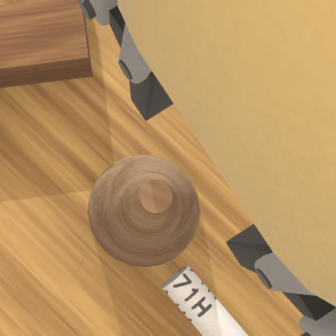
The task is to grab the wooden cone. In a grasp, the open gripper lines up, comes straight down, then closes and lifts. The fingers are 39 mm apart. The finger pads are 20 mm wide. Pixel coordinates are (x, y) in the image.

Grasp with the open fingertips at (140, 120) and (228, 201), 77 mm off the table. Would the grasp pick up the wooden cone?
No.
